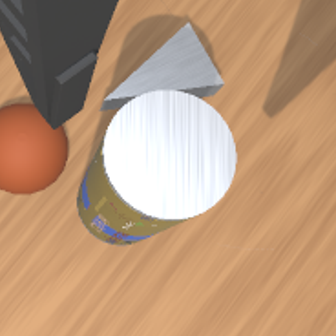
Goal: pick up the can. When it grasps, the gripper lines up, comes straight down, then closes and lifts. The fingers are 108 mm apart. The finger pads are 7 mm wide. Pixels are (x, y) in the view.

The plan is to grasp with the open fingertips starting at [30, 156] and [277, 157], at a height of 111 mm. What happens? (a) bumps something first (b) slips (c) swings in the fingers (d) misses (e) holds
e
